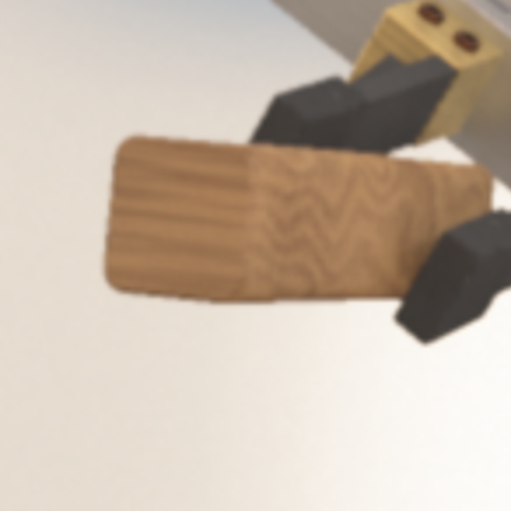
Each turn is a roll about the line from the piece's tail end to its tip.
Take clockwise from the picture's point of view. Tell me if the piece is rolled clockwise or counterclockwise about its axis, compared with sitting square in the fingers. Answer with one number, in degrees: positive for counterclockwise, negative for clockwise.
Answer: 32
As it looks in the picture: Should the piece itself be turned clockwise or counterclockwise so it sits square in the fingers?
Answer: clockwise
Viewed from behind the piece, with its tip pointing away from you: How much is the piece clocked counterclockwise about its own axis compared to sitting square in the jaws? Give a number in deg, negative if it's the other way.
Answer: -32
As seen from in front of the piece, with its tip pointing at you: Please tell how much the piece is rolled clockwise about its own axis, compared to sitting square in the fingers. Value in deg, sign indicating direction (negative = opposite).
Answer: -32
